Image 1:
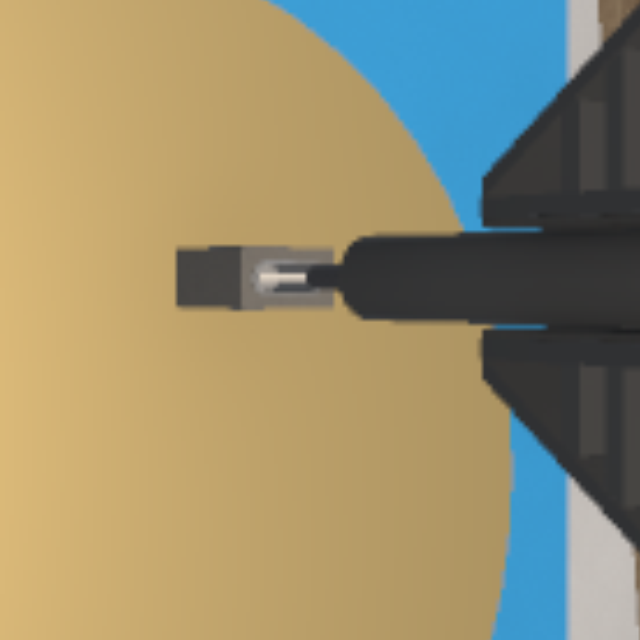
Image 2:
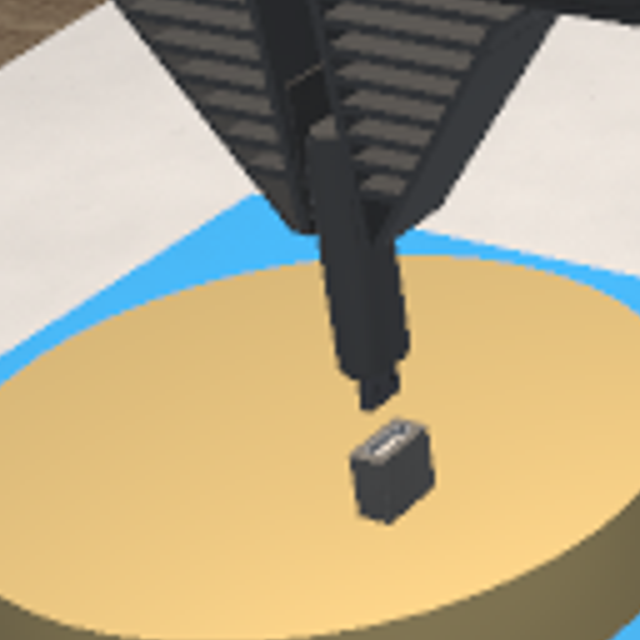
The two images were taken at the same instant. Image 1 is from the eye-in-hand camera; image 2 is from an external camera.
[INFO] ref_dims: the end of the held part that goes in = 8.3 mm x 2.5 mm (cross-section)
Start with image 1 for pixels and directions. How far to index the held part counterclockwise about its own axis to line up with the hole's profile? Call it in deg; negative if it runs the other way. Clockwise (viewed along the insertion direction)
0.0
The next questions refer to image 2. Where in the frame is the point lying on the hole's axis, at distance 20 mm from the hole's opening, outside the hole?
(370, 326)
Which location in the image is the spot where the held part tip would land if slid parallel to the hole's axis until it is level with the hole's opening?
(387, 440)
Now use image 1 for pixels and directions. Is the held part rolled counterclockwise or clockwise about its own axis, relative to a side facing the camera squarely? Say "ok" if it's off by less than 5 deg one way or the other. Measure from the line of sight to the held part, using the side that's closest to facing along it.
ok
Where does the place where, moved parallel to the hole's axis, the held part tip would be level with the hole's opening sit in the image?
(290, 277)
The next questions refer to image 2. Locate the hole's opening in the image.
(388, 440)
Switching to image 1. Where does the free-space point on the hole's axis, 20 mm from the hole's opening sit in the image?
(427, 277)
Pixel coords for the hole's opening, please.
(289, 277)
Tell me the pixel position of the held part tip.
(337, 277)
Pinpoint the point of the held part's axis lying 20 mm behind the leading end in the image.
(483, 278)
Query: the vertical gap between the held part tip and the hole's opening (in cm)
0.72
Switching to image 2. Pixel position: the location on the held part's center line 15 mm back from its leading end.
(368, 314)
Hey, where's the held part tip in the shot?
(381, 400)
